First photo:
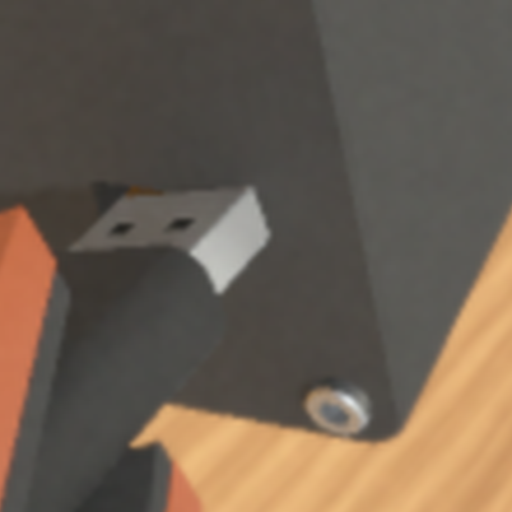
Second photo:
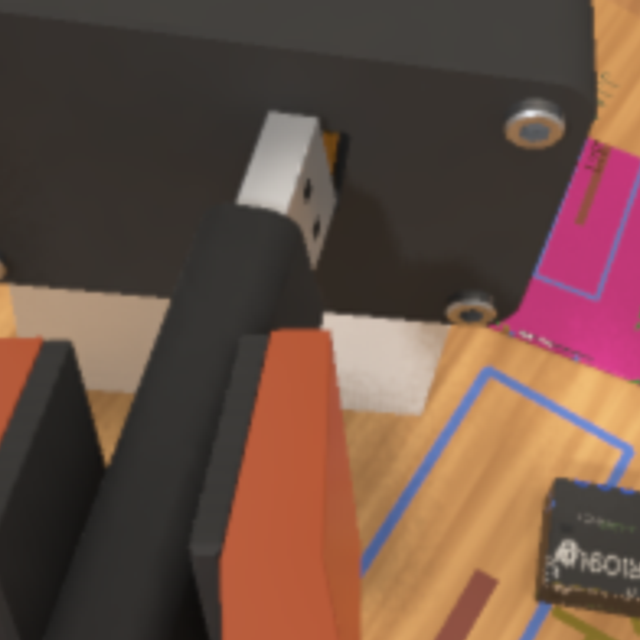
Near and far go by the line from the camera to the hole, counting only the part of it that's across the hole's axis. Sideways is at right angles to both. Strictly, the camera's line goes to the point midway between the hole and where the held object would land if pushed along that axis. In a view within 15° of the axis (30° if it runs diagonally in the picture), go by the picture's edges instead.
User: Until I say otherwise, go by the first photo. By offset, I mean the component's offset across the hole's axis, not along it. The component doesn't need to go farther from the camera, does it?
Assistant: Yes, it does.
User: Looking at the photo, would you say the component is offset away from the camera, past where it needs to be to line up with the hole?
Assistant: No
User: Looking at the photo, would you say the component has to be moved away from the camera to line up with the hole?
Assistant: Yes
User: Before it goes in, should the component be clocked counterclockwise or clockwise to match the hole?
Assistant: clockwise
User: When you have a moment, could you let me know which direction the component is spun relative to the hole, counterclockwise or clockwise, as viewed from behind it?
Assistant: Counterclockwise
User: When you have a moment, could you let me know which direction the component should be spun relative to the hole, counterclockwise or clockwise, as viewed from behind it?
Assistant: Clockwise
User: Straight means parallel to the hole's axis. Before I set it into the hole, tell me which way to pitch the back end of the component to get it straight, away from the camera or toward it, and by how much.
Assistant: Away from the camera by 9°
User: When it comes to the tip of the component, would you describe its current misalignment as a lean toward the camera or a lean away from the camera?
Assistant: Away
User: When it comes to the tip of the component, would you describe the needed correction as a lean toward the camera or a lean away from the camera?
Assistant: Toward
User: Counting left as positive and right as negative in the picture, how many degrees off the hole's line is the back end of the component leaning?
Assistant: 7°
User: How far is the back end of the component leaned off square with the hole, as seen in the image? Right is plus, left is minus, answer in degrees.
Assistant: -7°
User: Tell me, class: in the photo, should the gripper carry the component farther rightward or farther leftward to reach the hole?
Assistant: It should carry it farther leftward.
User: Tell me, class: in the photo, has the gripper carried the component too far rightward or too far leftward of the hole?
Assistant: It has carried it too far rightward.
